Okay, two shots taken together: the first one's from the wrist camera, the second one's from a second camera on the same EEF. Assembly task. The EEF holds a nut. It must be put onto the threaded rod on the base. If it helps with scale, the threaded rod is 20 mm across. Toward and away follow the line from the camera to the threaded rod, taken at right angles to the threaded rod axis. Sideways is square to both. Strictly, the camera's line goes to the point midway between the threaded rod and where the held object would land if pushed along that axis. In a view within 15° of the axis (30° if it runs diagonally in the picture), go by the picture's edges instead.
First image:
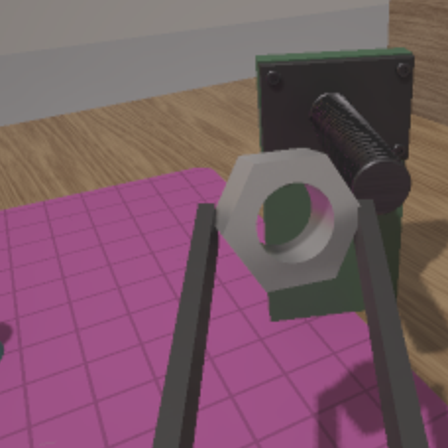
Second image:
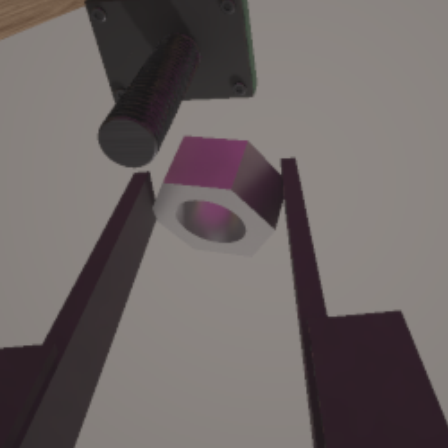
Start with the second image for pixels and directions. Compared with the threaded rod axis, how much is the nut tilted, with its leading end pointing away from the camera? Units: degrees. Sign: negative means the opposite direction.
-17.8
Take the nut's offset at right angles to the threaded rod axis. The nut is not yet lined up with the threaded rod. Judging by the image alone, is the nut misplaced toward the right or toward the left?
Toward the right
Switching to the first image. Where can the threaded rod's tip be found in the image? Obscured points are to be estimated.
(382, 188)
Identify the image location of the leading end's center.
(277, 209)
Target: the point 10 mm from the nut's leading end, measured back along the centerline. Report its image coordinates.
(287, 217)
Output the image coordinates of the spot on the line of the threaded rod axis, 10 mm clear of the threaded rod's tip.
(392, 203)
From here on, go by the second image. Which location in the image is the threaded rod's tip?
(126, 144)
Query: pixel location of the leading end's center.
(227, 175)
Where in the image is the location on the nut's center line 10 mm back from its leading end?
(217, 202)
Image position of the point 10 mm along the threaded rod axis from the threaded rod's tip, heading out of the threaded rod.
(116, 161)
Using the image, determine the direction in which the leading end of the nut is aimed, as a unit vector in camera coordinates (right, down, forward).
[0.22, -0.77, 0.60]
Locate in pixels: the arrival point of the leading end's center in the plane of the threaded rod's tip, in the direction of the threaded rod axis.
(234, 150)
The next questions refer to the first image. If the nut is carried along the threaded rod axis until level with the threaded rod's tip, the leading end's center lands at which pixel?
(271, 187)
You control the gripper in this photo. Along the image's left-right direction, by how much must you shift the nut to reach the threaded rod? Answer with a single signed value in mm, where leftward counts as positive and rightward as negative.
-30.3 mm
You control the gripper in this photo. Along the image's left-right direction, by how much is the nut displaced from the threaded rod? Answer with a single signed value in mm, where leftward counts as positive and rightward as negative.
+30.3 mm
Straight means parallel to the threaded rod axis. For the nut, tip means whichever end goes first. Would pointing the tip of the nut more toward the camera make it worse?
No
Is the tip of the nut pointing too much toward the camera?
No
